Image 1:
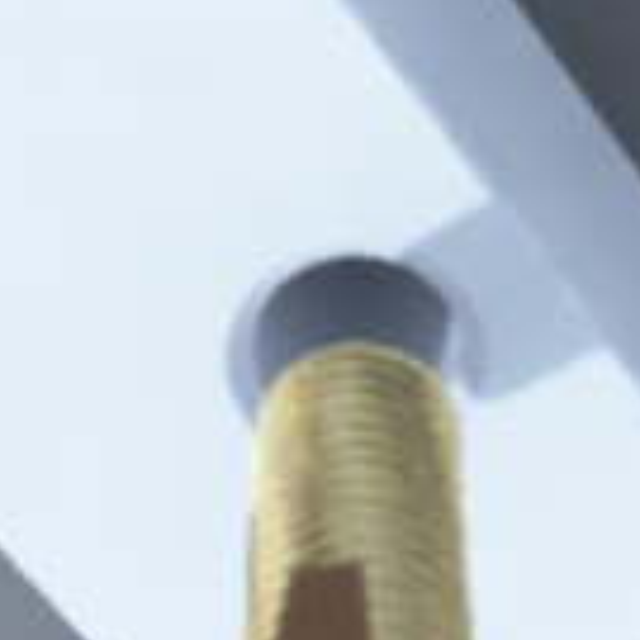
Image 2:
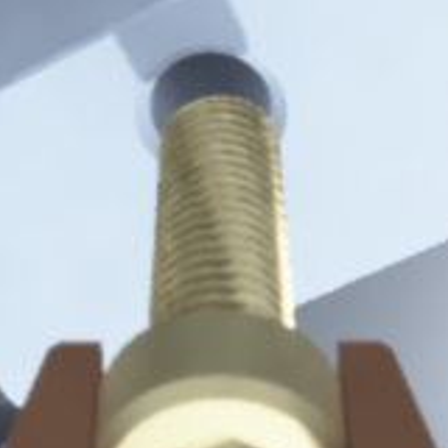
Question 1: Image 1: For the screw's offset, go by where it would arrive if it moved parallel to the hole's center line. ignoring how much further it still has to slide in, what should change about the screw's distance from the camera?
make it closer
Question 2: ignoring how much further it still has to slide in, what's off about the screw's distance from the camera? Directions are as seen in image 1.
it's too far
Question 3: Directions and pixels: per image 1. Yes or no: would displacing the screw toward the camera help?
Yes
